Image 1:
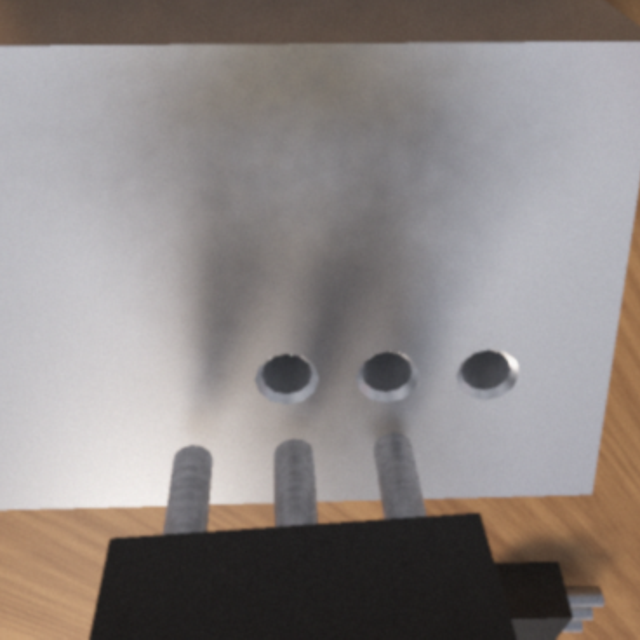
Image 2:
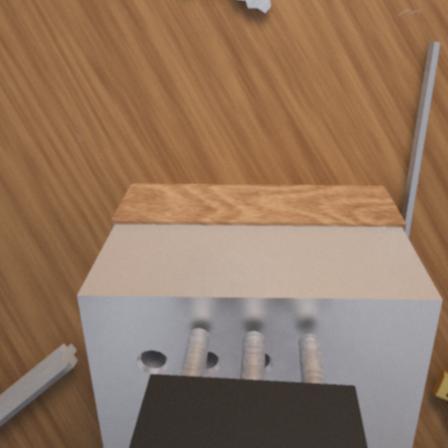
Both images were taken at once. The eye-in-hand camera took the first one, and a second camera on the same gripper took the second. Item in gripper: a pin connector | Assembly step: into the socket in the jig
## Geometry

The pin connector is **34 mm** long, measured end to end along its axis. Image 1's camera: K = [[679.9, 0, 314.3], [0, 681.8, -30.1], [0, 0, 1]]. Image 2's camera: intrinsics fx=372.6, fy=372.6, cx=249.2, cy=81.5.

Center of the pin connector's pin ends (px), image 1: (293, 454)
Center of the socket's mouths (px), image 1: (387, 377)
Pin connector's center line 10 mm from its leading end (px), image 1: (297, 544)
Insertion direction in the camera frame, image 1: [-0.03, -0.27, 0.96]
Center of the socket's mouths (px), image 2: (204, 362)
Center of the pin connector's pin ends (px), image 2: (254, 339)
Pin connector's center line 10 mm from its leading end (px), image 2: (251, 389)
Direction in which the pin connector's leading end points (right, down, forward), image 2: [0.05, -0.30, 0.95]
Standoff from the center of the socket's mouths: 1.6 mm
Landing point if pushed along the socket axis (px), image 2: (254, 332)
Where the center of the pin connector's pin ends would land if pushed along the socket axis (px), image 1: (293, 441)

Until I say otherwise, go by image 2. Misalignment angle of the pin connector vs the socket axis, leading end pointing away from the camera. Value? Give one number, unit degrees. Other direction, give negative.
0

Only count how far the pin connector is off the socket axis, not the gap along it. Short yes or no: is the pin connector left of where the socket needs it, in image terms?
No

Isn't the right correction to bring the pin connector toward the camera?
No

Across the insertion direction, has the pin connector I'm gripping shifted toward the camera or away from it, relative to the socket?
It has shifted toward the camera.

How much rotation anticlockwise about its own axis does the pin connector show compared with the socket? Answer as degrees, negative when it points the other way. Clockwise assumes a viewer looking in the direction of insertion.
0
